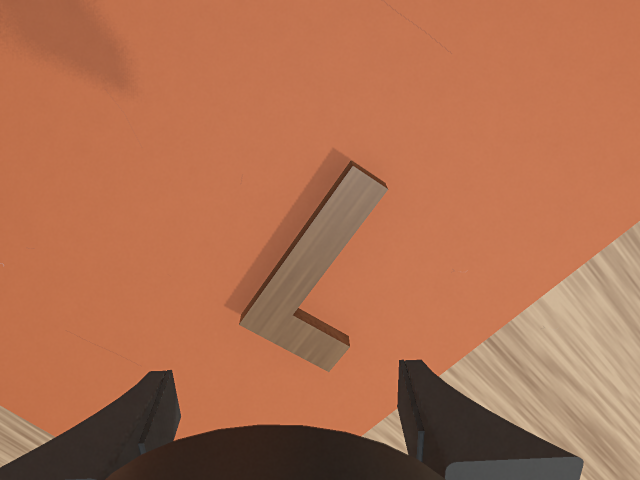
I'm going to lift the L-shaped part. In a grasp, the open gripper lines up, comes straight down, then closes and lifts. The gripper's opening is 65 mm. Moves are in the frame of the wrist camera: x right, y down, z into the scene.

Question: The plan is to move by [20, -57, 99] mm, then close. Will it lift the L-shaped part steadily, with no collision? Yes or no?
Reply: Yes

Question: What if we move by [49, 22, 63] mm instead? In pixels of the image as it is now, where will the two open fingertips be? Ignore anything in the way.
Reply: [336, 398] and [489, 391]

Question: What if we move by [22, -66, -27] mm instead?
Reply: [235, 153] and [506, 142]

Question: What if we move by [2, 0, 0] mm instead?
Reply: [184, 393] and [405, 383]

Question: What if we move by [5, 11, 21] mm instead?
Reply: [209, 405] and [402, 397]

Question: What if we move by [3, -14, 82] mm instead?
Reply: [235, 307] and [376, 301]

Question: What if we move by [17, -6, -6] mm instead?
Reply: [231, 378] and [460, 368]

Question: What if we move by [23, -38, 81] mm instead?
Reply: [277, 254] and [418, 248]

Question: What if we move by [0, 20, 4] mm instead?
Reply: [181, 455] and [395, 445]
